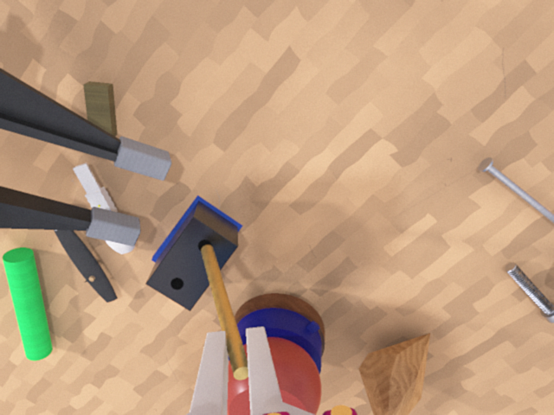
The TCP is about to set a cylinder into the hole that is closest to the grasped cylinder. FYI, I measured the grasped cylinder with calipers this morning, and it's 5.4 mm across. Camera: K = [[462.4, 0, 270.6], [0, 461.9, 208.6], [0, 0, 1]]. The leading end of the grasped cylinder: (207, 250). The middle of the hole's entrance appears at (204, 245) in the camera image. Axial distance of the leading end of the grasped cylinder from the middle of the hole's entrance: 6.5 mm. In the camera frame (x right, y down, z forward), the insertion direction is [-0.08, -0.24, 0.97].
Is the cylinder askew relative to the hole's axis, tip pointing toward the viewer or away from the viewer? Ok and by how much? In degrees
12 degrees toward

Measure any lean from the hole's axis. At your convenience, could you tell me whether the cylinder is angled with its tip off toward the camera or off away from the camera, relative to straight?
Toward

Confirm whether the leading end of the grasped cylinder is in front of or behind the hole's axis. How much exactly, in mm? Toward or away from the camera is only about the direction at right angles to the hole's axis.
0.5 mm in front

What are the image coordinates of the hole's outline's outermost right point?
(211, 247)

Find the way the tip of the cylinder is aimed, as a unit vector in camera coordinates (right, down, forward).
[-0.27, -0.46, 0.85]

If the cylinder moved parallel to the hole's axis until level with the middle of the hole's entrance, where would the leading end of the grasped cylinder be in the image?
(208, 245)

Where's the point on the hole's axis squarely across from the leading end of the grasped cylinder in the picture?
(203, 250)

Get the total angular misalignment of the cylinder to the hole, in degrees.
18
